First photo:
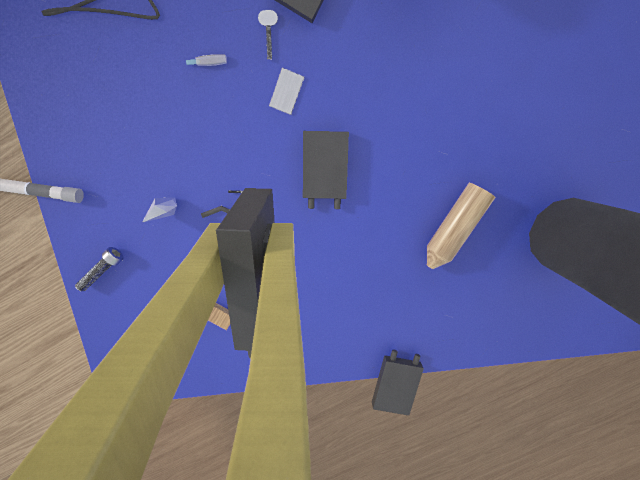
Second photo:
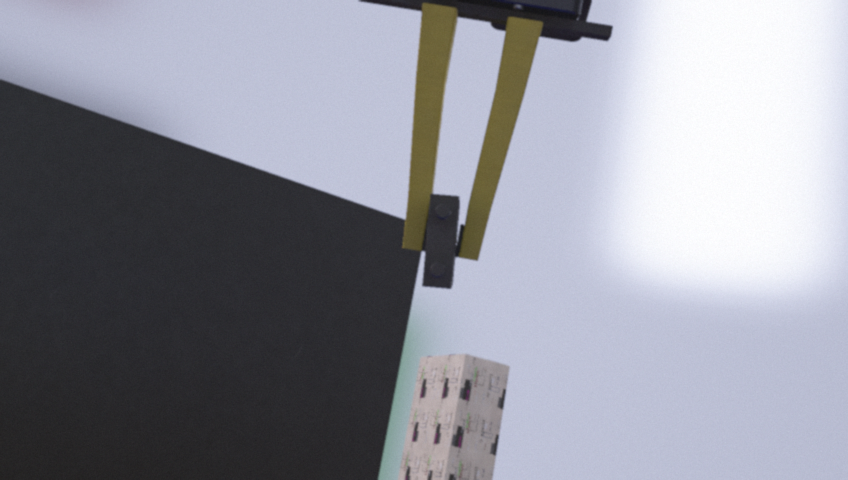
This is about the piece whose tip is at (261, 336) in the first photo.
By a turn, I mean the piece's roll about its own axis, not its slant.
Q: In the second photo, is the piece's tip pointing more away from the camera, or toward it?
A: Toward
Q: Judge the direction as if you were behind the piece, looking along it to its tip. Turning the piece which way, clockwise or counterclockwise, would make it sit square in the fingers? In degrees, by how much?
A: Counterclockwise, 5 degrees
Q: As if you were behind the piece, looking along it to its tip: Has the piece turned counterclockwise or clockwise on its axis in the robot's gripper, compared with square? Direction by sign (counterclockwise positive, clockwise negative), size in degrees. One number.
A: -5
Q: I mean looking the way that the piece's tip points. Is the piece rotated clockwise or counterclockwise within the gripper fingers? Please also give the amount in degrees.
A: Clockwise, 5 degrees
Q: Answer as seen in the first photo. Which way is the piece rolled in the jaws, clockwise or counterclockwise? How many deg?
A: Clockwise, 5 degrees
